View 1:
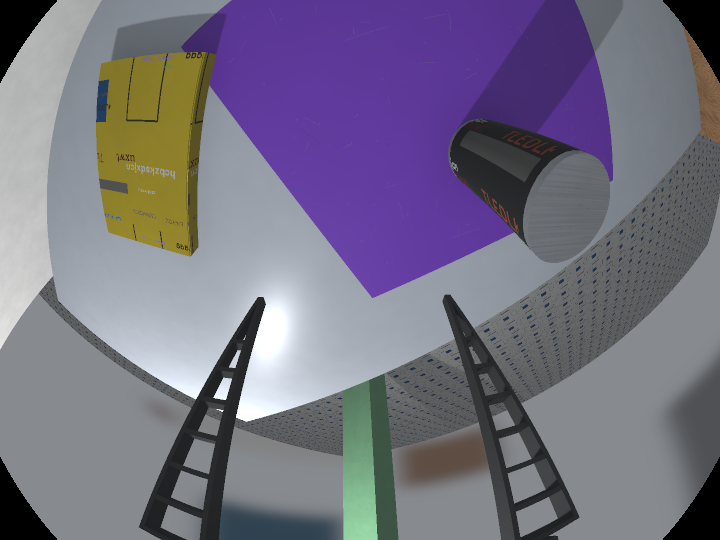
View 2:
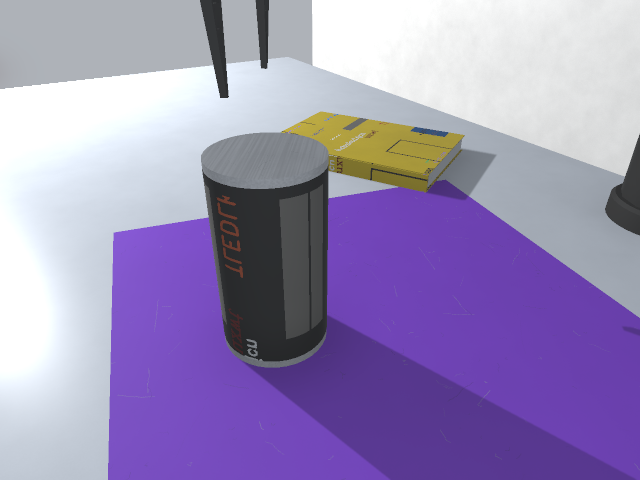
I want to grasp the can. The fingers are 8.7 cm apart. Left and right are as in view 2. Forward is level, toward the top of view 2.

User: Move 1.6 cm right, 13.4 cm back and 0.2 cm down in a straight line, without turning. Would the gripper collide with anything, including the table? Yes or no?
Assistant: No
